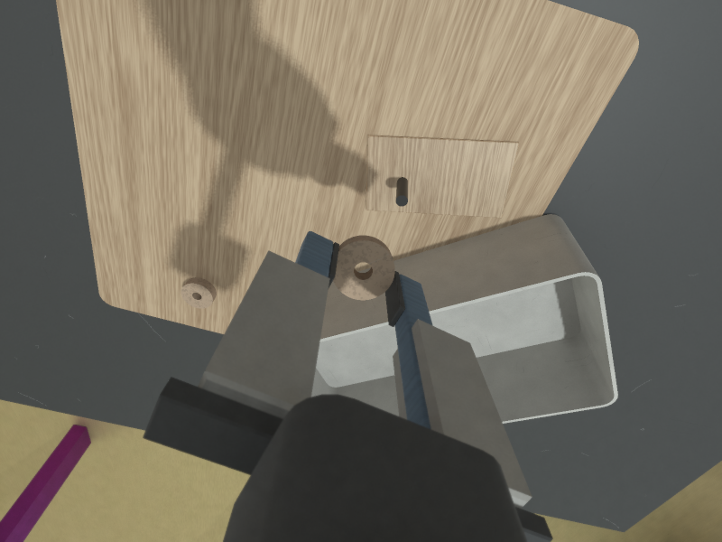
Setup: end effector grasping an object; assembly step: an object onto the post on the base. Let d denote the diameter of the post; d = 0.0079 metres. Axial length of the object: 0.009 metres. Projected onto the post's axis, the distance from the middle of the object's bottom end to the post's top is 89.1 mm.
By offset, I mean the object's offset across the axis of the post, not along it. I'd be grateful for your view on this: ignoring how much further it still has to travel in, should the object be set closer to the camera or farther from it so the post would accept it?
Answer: farther
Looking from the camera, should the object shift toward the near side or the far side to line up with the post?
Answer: Far side
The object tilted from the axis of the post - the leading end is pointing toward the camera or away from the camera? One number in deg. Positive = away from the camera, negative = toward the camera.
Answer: 15
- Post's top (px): [401, 201]
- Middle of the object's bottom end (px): [362, 264]
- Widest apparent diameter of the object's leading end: 61 px
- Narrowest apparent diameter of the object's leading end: 57 px
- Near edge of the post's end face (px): [402, 195]
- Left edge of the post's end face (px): [395, 200]
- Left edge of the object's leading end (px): [332, 262]
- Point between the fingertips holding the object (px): [362, 265]
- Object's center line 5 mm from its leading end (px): [363, 268]
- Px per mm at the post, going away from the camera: 1.4
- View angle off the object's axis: 19°
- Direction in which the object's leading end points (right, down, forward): [-0.03, -0.35, 0.94]
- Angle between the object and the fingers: 5°
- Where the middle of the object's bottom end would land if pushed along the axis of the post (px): [375, 186]
